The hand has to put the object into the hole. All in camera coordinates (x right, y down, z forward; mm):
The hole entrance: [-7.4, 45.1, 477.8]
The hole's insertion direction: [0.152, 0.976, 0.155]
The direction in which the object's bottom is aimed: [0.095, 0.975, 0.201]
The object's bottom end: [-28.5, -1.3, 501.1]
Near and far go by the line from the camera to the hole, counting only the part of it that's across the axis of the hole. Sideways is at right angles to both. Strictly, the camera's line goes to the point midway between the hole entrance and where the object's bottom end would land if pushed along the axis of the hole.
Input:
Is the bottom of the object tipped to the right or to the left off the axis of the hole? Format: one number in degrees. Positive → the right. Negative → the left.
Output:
-3

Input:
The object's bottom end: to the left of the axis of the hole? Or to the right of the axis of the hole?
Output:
Left

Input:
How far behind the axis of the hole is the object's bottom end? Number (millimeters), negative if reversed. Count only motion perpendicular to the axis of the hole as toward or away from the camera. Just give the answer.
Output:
31.2

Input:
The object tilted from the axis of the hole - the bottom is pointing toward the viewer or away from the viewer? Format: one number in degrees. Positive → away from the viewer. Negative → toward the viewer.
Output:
3
